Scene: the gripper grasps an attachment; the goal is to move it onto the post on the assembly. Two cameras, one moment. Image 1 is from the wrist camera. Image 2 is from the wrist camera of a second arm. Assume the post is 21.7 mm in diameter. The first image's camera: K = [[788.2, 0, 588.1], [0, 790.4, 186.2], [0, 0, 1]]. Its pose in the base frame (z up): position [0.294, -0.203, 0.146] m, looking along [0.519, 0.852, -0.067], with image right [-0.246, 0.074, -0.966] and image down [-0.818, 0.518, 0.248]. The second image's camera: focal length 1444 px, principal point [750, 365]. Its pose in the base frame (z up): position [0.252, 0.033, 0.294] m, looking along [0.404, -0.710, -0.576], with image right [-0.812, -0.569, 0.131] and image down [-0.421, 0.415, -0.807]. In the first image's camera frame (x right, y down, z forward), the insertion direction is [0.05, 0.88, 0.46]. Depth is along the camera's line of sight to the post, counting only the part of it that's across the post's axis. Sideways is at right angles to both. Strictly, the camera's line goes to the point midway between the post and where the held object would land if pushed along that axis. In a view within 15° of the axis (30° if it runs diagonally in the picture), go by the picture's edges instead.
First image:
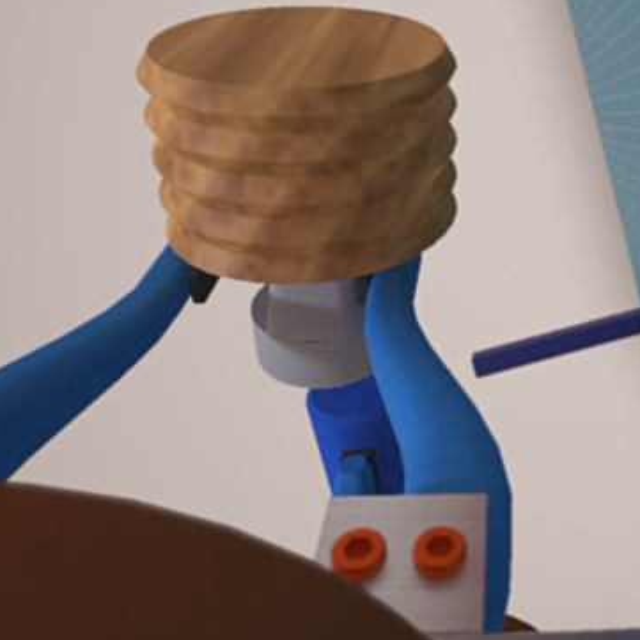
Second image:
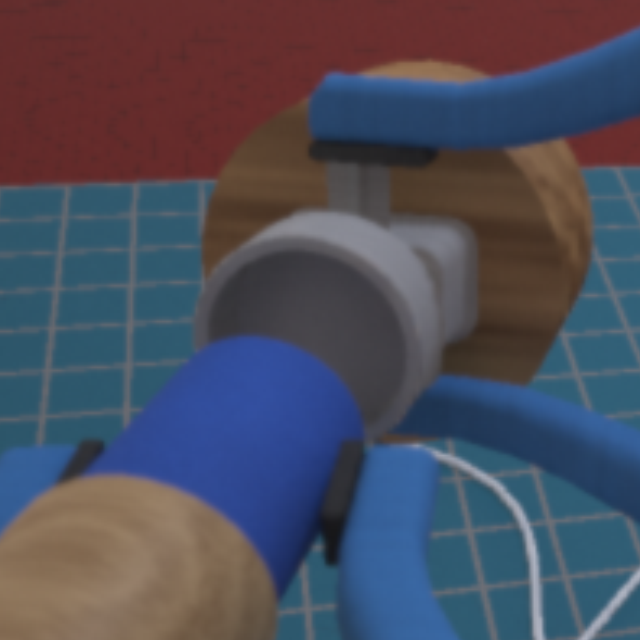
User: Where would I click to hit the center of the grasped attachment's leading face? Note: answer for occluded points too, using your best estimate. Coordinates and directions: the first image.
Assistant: [330, 343]

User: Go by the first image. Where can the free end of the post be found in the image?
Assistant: [359, 383]

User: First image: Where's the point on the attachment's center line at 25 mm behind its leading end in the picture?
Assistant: [321, 233]

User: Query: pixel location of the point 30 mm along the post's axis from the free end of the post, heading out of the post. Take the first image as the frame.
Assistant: [329, 260]

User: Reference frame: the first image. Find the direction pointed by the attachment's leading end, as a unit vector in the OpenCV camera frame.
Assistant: [-0.07, 0.89, 0.44]

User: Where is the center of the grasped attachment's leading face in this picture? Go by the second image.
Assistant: [306, 348]

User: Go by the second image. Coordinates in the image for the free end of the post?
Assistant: [271, 420]

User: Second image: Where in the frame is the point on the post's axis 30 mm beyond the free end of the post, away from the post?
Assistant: [355, 306]

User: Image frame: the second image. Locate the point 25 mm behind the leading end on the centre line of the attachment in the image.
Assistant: [370, 286]

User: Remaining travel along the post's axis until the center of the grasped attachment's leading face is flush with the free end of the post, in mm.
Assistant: 11.1 mm

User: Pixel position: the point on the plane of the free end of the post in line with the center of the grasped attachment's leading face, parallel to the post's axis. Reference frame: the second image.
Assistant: [272, 393]

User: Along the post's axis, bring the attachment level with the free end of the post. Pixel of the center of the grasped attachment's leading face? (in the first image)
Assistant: [341, 386]

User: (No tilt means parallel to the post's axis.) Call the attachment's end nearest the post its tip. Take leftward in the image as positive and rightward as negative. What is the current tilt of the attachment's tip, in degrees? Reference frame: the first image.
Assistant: 7°
